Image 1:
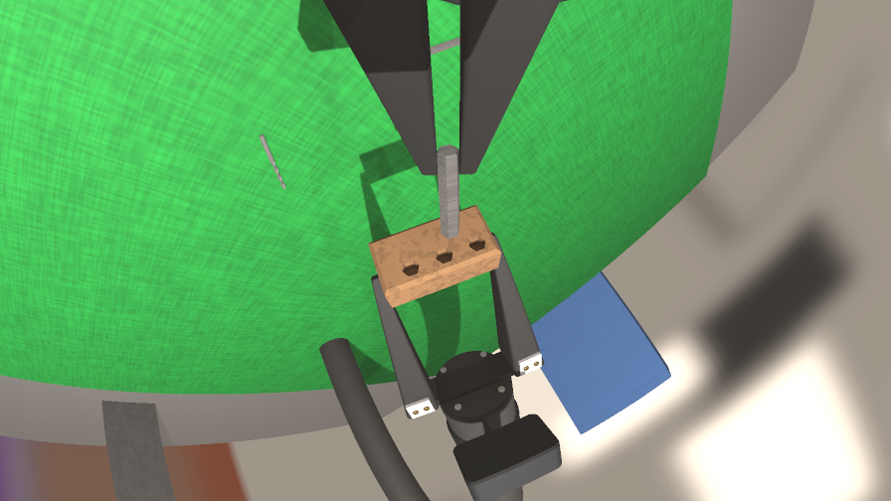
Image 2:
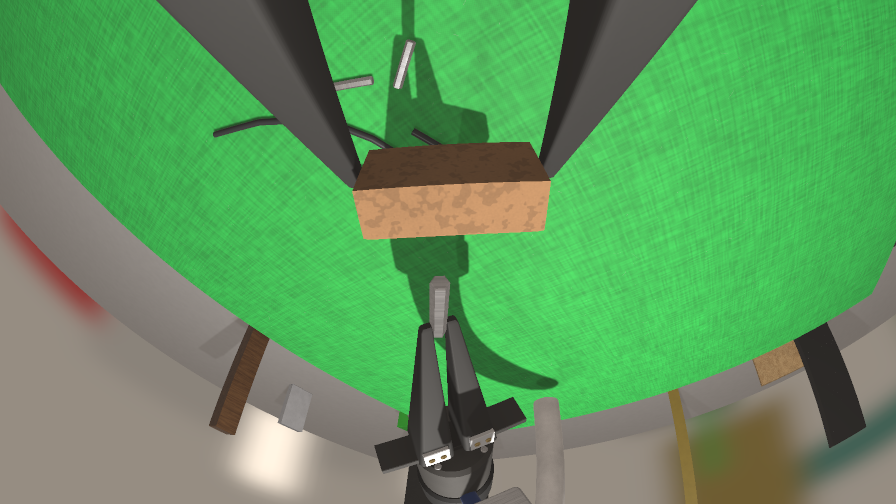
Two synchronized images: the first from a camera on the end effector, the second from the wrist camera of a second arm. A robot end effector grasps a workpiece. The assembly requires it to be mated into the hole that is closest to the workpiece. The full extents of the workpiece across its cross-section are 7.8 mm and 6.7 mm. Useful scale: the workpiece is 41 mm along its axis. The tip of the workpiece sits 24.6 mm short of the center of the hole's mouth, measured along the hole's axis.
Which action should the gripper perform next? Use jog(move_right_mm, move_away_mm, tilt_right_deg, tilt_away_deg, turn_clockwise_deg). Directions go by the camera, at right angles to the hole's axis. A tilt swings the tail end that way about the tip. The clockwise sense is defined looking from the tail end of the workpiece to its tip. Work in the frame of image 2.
jog(3.0, 2.6, 5, -10, -2)
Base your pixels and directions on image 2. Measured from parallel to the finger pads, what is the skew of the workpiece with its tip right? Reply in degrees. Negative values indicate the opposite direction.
0
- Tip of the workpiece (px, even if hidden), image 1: (450, 232)
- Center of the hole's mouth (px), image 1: (444, 255)
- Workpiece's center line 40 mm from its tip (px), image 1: (448, 152)
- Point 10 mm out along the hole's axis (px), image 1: (443, 245)
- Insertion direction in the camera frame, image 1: [0.06, 0.45, 0.89]
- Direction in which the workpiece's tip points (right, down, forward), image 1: [0.04, 0.61, 0.79]
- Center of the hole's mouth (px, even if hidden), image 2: (443, 224)
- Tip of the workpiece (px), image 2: (440, 282)
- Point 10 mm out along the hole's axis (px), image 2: (445, 247)
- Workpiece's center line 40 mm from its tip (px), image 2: (438, 330)
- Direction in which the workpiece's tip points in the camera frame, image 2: [0.03, -0.64, -0.77]
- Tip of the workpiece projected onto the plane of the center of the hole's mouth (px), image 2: (435, 230)
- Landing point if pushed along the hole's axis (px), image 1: (452, 258)
